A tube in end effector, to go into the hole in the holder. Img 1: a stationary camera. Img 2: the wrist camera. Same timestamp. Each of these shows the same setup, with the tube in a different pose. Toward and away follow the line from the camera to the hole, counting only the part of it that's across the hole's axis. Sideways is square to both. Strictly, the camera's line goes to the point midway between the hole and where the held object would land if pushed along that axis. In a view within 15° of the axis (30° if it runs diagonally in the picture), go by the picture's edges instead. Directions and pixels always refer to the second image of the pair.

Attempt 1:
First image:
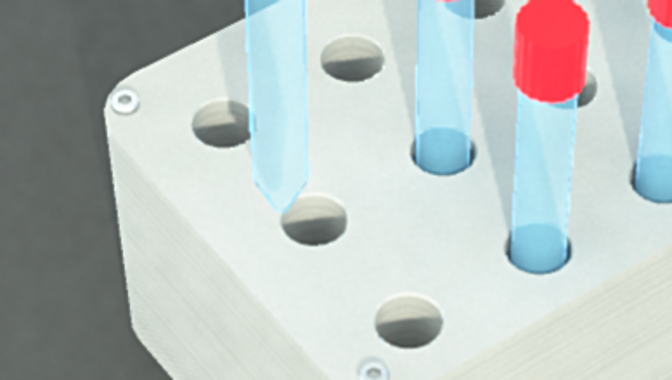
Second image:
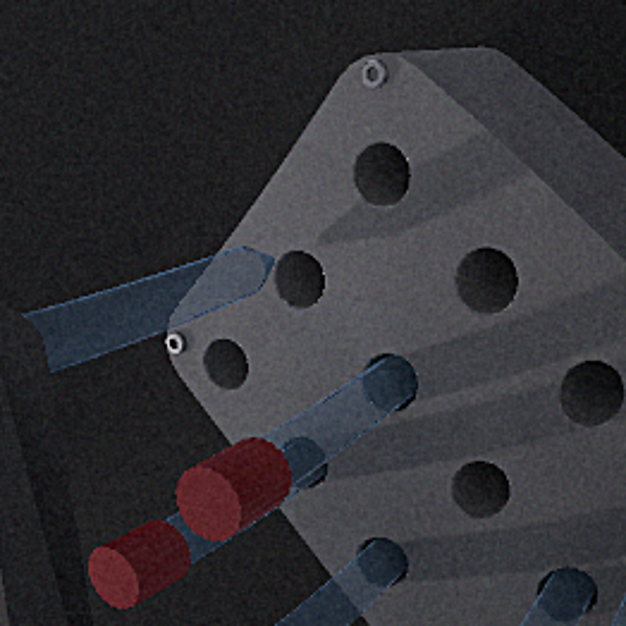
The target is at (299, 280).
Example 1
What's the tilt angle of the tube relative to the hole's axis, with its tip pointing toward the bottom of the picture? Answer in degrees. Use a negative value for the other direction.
-0.9

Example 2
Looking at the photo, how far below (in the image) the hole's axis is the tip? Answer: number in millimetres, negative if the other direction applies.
-5.3

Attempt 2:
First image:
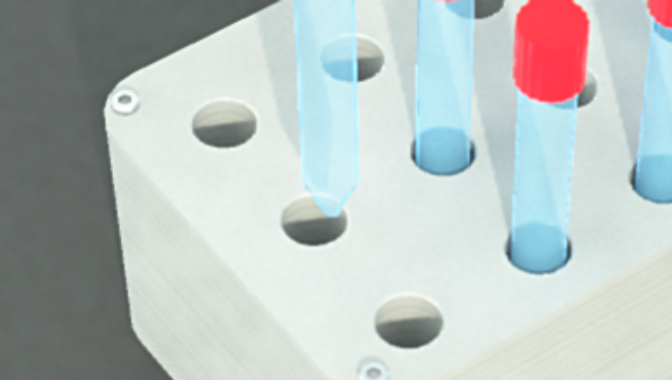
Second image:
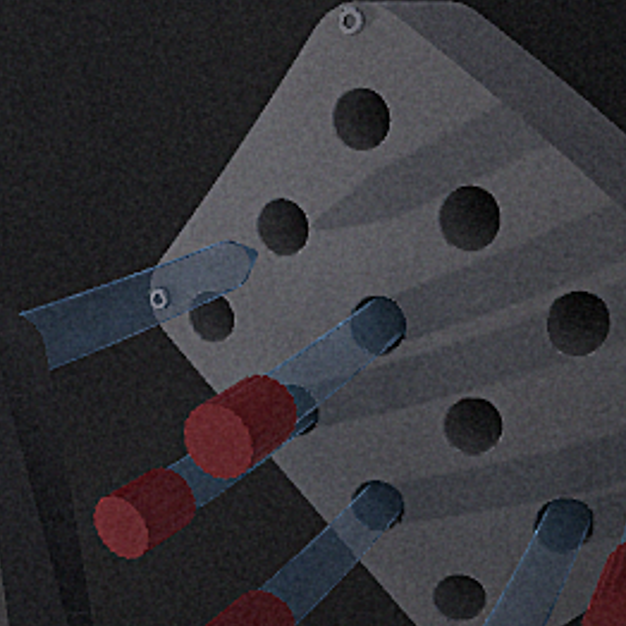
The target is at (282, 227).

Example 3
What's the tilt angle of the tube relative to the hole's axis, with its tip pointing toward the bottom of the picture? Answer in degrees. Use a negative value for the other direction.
0.0

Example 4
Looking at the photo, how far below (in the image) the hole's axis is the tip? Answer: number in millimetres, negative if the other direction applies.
2.3

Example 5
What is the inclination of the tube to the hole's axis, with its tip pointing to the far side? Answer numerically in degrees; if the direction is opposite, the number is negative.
0.0

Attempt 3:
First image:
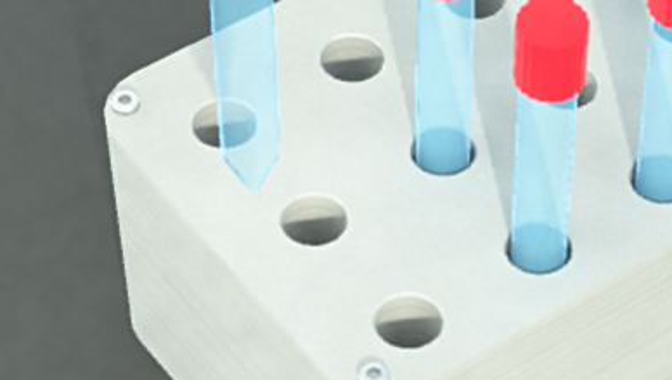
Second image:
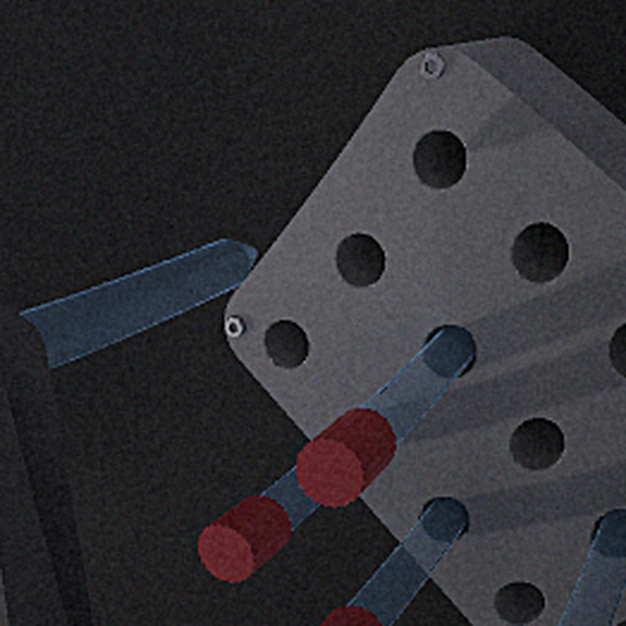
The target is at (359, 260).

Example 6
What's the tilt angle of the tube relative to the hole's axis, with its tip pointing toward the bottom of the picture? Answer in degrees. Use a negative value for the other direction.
-0.3

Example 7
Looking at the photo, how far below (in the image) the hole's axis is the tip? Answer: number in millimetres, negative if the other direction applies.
-11.2

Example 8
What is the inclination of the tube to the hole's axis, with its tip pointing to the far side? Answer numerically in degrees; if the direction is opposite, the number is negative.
0.0

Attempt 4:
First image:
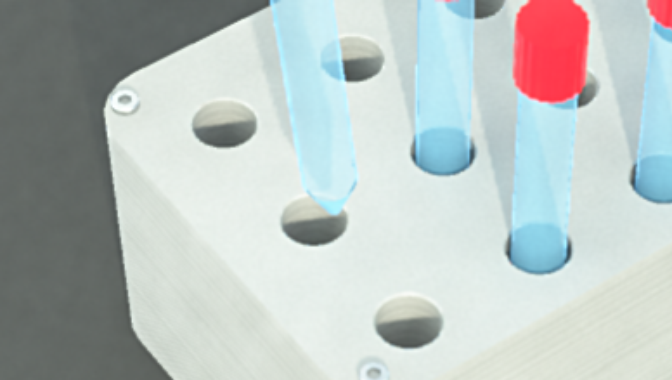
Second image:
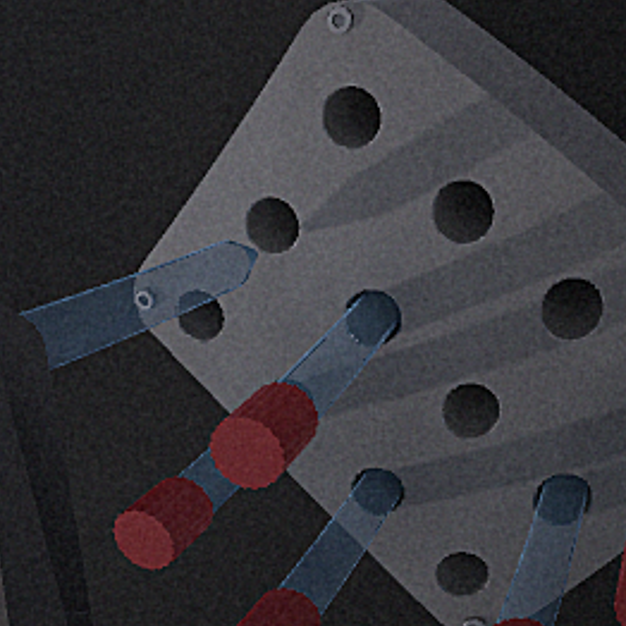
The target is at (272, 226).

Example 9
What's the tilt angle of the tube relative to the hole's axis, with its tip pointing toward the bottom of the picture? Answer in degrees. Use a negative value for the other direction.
5.4

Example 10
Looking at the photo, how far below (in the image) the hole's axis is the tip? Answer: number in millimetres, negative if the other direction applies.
2.4

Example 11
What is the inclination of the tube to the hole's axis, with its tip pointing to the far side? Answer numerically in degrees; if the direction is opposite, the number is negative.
-3.3
